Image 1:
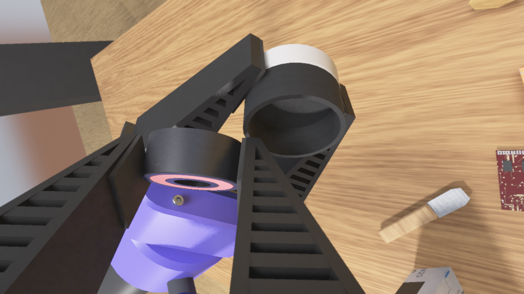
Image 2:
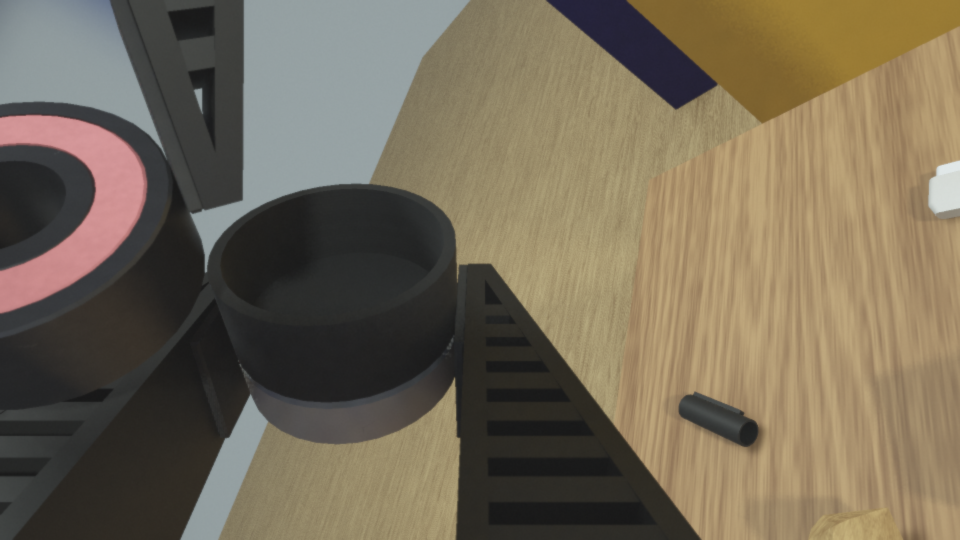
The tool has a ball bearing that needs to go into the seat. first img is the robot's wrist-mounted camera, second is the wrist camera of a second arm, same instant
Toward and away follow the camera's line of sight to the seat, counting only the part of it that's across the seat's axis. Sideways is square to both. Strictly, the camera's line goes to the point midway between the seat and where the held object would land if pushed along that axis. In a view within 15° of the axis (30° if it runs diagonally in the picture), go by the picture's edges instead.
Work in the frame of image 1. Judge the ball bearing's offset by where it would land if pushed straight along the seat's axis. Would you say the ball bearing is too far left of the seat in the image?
Yes
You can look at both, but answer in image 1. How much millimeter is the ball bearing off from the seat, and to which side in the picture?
30.8 mm to the left
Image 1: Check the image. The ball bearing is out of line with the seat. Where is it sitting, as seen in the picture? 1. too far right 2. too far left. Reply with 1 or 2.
2
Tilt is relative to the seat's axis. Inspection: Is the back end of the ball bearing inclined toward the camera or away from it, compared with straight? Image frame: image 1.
The back end is inclined 18.1° away from the camera.
